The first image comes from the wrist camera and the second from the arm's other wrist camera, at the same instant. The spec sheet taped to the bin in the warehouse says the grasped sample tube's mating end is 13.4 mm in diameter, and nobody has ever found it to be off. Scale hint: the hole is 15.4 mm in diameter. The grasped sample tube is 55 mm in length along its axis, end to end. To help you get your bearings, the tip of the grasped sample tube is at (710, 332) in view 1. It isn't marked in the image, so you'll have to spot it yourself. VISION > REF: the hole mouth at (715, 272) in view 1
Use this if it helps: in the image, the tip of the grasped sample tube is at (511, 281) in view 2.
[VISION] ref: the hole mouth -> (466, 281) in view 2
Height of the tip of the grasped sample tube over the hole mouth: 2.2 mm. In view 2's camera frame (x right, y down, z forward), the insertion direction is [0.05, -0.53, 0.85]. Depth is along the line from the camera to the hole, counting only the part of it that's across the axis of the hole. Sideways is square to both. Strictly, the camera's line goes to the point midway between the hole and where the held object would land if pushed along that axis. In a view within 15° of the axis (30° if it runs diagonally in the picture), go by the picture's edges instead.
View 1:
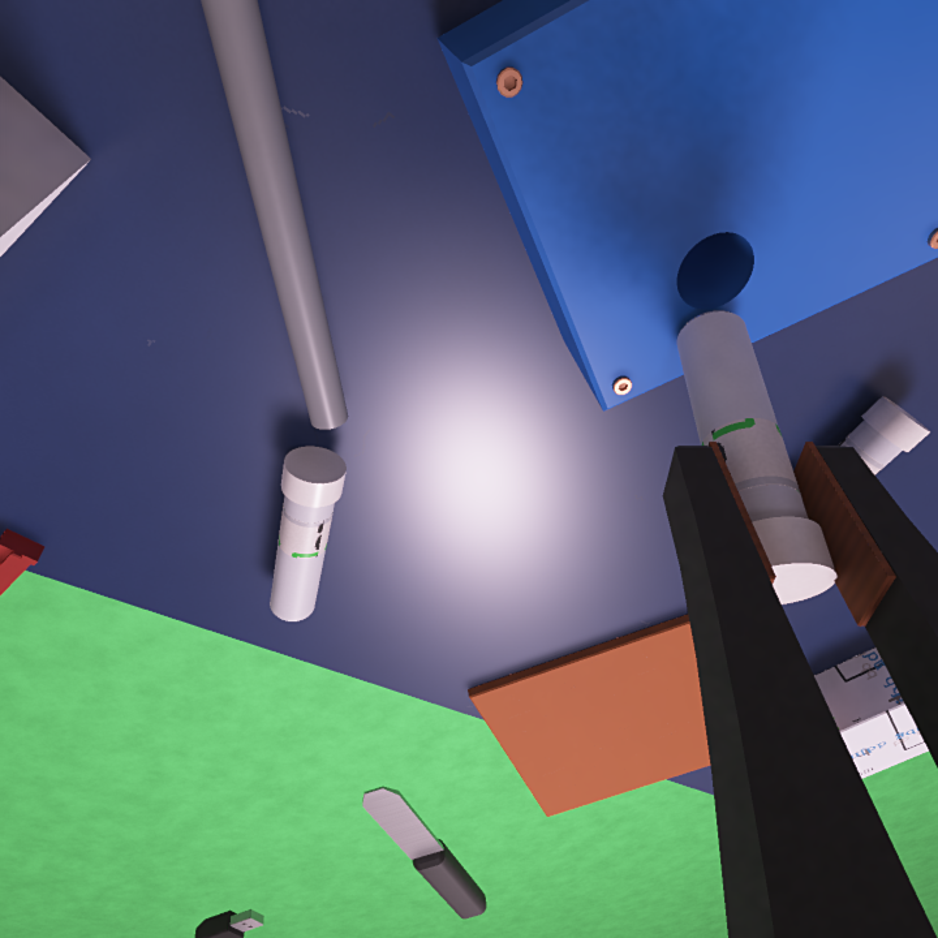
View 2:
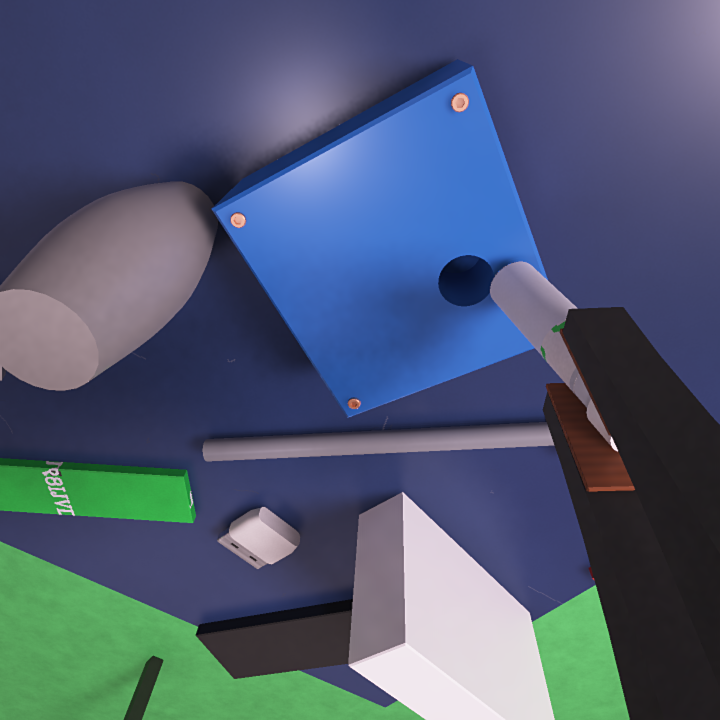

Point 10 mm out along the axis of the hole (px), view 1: (739, 292)
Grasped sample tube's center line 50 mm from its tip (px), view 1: (772, 556)
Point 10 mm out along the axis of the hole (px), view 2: (470, 296)
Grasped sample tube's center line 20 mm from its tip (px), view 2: (550, 323)
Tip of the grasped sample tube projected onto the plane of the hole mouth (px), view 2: (509, 278)
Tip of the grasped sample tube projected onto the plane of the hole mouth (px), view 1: (705, 328)
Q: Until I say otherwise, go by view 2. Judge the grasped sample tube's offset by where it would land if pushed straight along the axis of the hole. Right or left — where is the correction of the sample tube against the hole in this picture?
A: Left
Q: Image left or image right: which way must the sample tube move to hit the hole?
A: Image left
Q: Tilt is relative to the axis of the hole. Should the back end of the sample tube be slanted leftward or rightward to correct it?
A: It should be slanted leftward.
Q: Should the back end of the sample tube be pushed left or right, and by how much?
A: Left, 14°
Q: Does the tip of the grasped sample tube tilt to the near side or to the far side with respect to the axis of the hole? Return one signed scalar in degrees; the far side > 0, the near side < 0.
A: -15
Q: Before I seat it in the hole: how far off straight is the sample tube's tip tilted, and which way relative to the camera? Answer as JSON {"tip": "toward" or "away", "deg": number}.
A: {"tip": "toward", "deg": 15}
